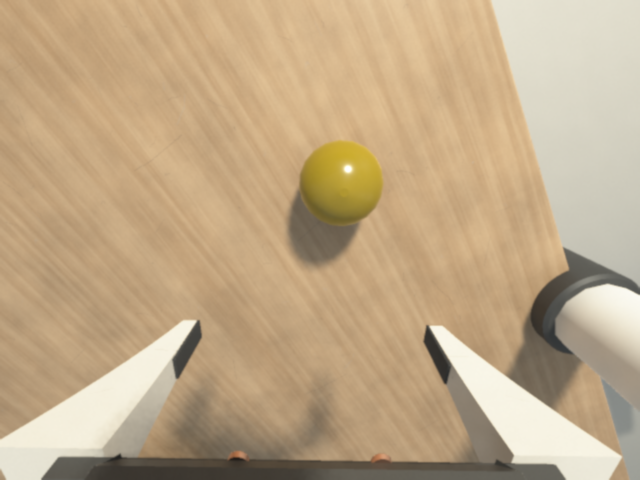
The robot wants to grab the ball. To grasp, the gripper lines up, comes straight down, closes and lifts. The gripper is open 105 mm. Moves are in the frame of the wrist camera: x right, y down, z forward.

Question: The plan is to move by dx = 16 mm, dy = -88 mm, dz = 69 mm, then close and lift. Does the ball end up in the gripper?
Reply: Yes.
